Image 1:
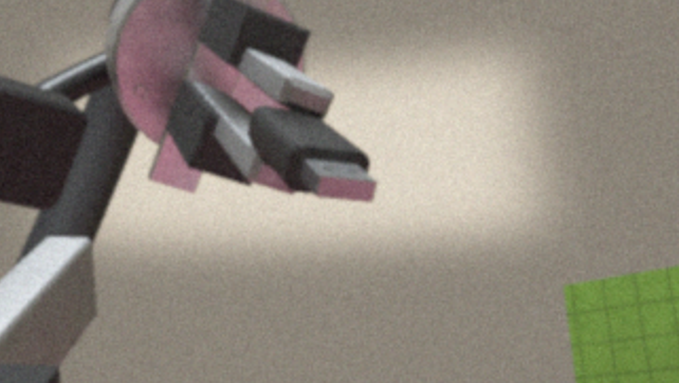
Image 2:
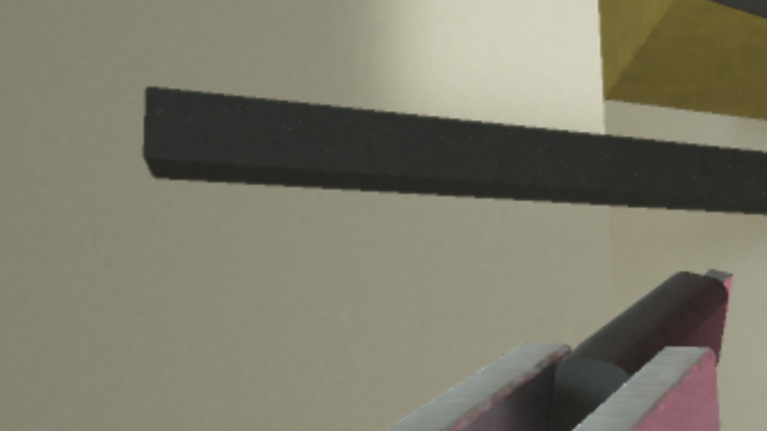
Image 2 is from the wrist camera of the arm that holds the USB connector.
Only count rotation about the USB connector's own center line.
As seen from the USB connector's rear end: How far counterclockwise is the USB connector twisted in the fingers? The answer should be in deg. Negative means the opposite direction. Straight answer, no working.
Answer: -12
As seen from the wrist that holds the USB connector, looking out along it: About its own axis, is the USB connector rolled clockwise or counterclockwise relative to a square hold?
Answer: Clockwise
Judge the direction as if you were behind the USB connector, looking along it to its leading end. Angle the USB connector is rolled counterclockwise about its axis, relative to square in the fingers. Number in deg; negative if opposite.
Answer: -12
